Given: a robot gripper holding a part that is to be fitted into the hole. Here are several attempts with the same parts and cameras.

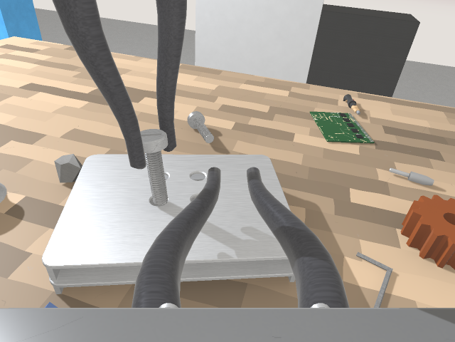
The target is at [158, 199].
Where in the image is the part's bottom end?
[160, 200]

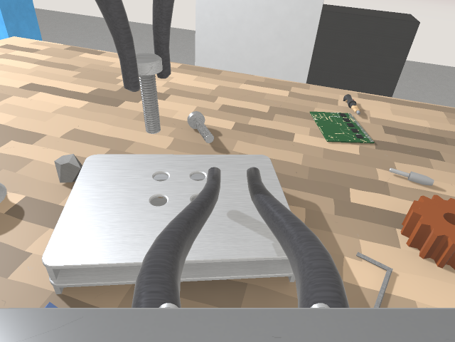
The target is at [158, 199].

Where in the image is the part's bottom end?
[153, 130]

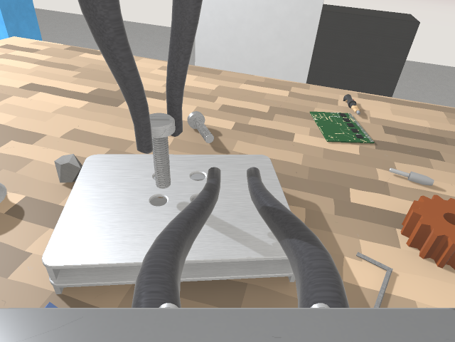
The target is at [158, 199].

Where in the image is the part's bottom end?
[163, 184]

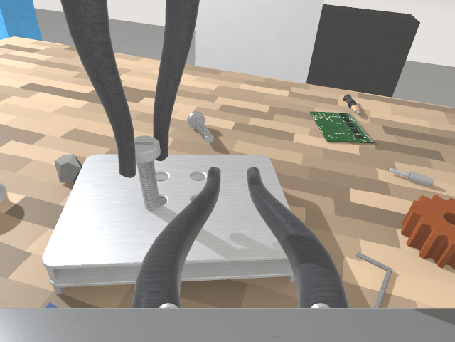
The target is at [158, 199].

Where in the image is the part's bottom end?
[152, 205]

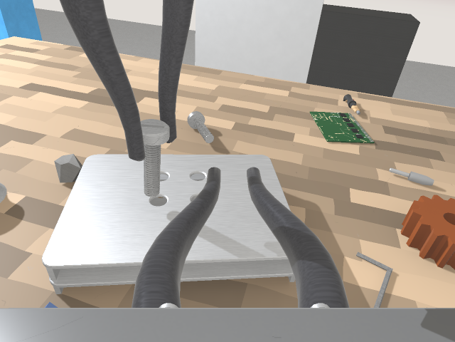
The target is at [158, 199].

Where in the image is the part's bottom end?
[151, 192]

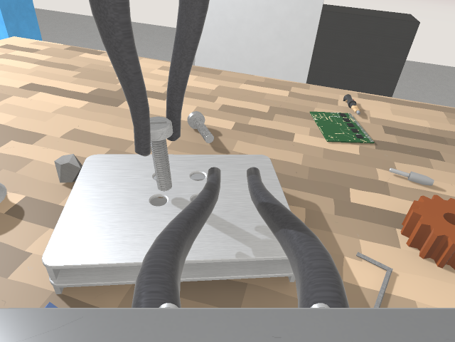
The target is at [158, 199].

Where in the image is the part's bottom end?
[165, 186]

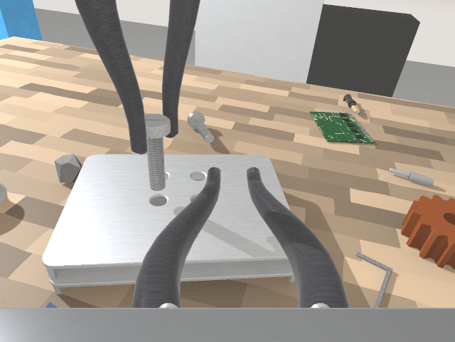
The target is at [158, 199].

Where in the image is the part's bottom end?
[157, 186]

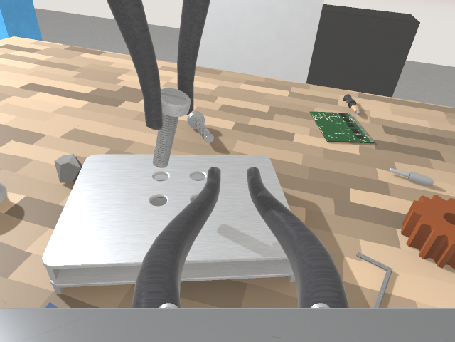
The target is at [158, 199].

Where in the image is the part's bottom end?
[160, 163]
